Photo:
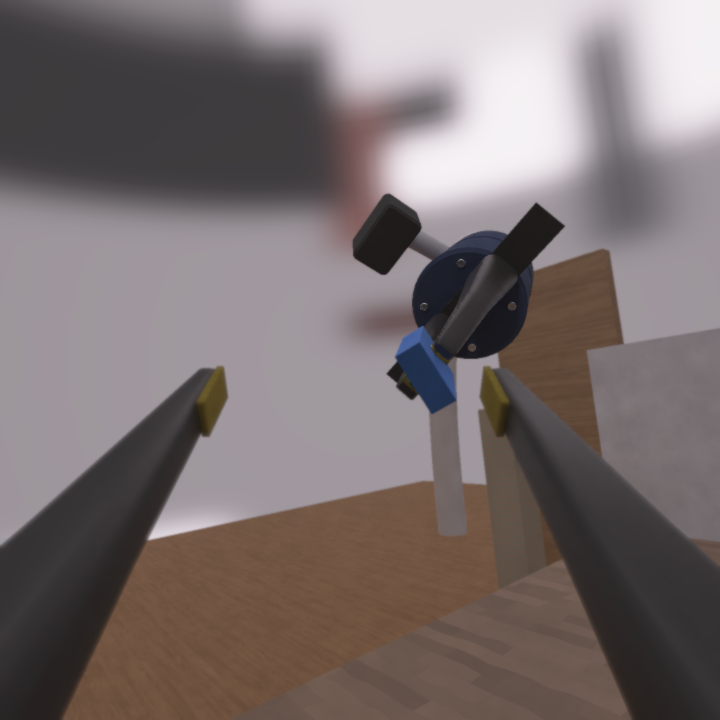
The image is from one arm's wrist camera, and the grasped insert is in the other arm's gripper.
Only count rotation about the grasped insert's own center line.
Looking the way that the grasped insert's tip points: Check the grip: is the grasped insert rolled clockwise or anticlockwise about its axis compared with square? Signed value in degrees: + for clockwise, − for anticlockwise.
-19
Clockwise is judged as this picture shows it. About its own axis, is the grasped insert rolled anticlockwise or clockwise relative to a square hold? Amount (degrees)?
clockwise, 19°
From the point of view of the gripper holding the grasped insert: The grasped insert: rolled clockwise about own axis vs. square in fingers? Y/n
no
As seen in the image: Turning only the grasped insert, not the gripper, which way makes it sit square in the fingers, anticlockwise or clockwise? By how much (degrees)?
anticlockwise, 19°
